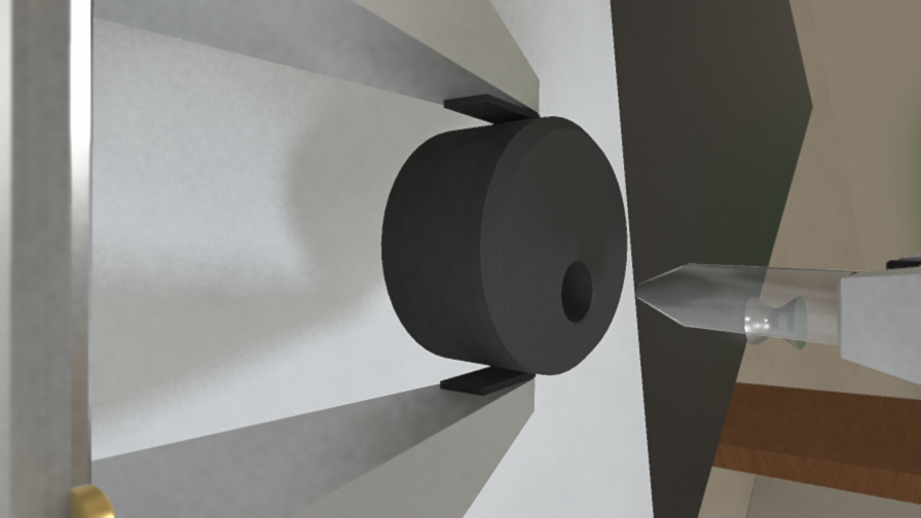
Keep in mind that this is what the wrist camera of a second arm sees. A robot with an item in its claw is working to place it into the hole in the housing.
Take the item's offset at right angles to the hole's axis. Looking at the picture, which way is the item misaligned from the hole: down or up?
Up
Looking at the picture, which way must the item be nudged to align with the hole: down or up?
Down
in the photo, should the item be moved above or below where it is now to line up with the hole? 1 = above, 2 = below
2
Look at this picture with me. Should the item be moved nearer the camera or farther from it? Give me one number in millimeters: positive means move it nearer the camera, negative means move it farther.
+1.2 mm
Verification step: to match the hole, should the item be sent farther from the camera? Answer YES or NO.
NO
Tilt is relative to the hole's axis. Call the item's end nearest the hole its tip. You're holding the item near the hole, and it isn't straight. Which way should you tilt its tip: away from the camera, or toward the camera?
toward
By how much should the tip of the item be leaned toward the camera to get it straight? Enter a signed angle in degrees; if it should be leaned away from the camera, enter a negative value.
7.9°
